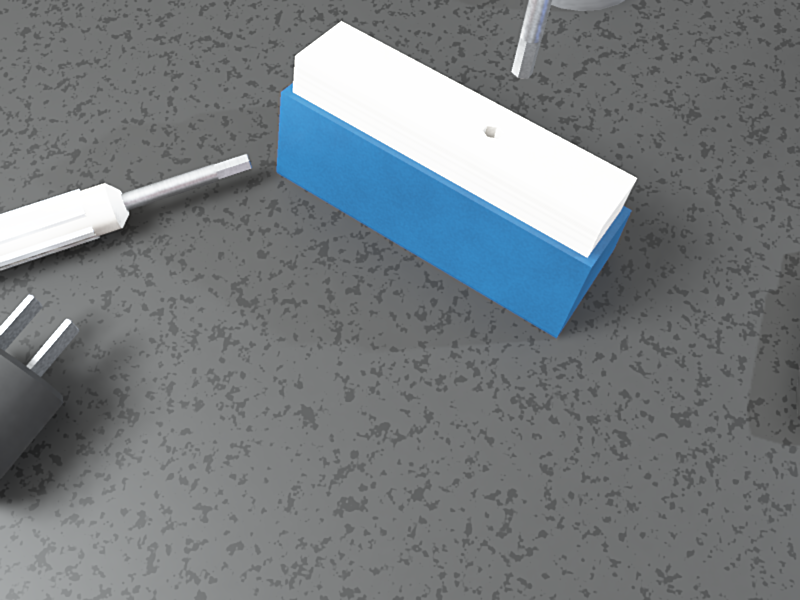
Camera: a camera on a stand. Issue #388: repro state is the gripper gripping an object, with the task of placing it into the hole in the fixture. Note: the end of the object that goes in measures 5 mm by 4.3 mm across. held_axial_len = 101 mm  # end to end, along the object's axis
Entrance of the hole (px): [492, 131]
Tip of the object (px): [521, 73]
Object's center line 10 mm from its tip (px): [531, 36]
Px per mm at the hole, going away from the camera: 2.6
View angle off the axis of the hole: 51 degrees
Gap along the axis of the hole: 19.4 mm
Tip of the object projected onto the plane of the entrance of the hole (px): [502, 135]
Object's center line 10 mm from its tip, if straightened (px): [533, 37]
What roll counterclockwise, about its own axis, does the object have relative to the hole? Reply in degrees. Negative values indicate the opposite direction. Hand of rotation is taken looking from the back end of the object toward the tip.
+4
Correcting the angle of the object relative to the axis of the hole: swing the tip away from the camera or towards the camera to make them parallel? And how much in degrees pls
1 degree away
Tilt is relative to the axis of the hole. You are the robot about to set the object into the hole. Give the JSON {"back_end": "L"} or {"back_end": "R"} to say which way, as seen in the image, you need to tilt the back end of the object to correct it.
{"back_end": "R"}
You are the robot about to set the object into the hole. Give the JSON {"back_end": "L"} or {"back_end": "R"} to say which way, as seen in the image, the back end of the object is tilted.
{"back_end": "L"}
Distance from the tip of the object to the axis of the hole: 2.6 mm
